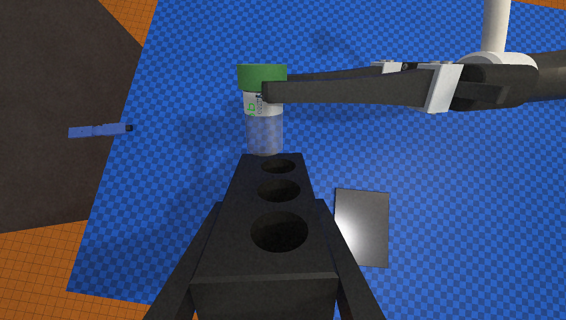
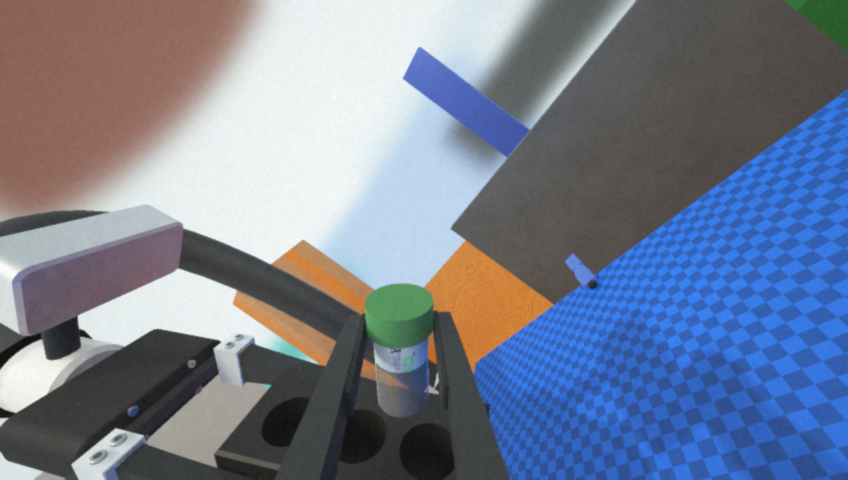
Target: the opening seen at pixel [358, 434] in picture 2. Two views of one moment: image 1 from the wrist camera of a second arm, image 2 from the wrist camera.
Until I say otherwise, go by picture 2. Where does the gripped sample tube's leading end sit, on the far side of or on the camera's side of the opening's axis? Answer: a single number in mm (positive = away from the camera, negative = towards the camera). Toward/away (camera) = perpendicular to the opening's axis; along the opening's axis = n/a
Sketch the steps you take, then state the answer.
Picture 2: tip at (403, 396), opening at (358, 434)
Picture 1: tip at (265, 149), opening at (278, 189)
Let g be the gap along the axis, d the offset away from picture 2's camera, and s the offset to the right in picture 2
s ≈ 22.0 mm
In picture 2 it looks 11.7 mm out along the axis: 0.61 g + 0.79 d - 0.08 s = 11.7
In picture 1 it looks 27.4 mm out along the axis: 0.85 g - 0.18 d + 0.5 s = 27.4
Solving: g = 19.7 mm, d = 1.8 mm
=> 1.8
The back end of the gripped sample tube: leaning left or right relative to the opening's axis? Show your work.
Tip at (403, 396)
50 mm back along its center line: (399, 307)
If it were straight, that would be at (405, 307)
The difference has a component of 5.6 px left
At about 2.34 px/mm, that's 5.6 / 2.34 = 2.4 mm
Its back end leans asin(2.4 / 50) = 3° that way, so its tip points right
=> Left
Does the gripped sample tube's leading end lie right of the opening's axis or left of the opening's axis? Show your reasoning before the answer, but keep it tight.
Tip at (403, 396), opening at (358, 434)
Gap along the axis ≈ 19.7 mm
Pushed straight in, it lands at (402, 426)
Its miss has a component of 45.1 px right
Scale that way ≈ 2.05 px/mm
Offset = 45.1 / 2.05 = 22.0 mm
=> Right
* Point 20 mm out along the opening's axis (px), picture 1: (278, 161)
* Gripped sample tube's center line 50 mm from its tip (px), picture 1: (262, 71)
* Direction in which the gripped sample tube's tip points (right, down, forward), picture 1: [-0.01, 0.90, 0.43]
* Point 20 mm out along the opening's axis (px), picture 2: (356, 403)
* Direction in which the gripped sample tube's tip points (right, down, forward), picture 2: [0.00, 0.94, 0.34]
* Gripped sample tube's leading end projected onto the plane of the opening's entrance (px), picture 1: (266, 174)
